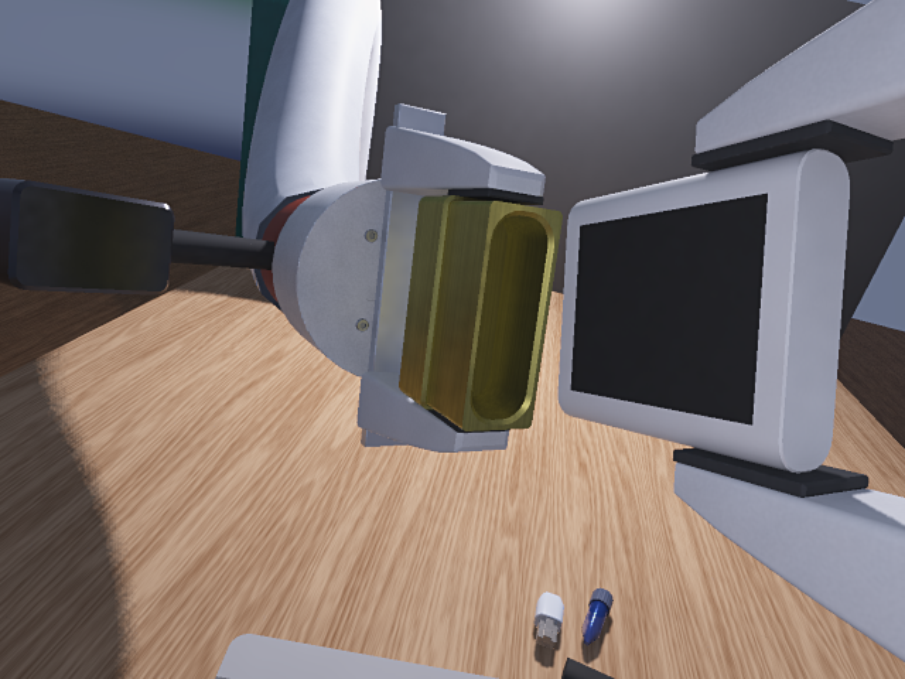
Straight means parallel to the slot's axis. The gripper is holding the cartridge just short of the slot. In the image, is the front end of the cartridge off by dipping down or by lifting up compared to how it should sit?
down
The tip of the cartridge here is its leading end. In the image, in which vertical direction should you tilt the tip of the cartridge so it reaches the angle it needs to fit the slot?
Up
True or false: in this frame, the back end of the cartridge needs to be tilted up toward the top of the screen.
False
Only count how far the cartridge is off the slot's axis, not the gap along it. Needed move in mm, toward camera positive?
7 mm
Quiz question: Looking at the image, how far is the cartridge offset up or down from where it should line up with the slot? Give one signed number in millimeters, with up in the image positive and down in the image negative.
+8 mm
